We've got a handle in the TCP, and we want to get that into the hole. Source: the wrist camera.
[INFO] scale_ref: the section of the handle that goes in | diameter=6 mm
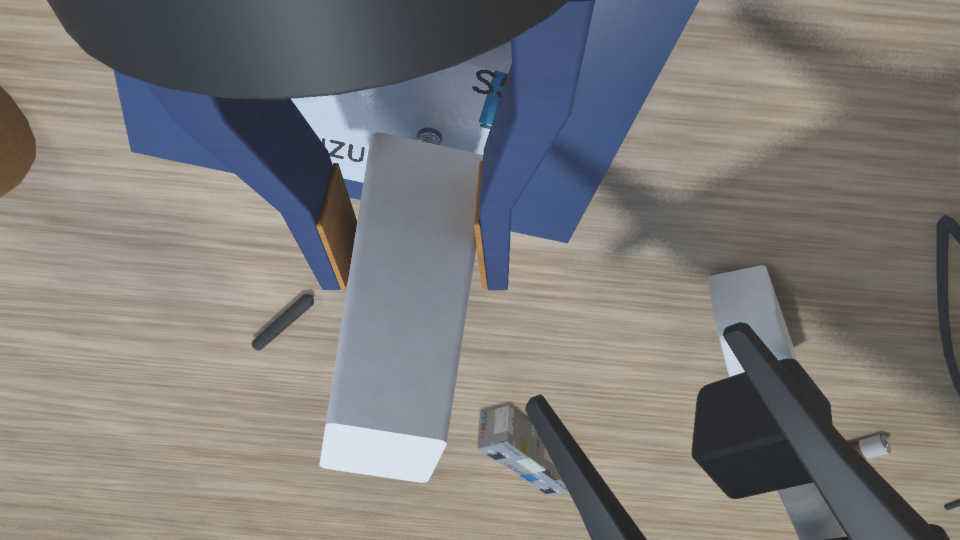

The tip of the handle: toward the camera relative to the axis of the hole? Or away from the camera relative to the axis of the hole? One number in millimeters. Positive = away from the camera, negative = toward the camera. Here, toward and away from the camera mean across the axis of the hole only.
0.0
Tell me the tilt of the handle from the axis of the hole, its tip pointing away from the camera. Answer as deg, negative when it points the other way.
0
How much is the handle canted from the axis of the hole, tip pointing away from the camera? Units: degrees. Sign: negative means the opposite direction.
0
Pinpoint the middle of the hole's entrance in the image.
(429, 137)
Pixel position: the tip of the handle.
(429, 140)
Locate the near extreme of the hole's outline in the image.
(431, 127)
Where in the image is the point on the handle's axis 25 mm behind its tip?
(418, 209)
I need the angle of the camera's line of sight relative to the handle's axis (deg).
42°
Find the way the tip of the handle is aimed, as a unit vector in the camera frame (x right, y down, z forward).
[0.06, -0.79, 0.61]
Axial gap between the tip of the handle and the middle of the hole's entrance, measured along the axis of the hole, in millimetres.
1.0 mm
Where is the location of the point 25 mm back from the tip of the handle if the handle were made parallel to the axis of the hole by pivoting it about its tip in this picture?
(417, 209)
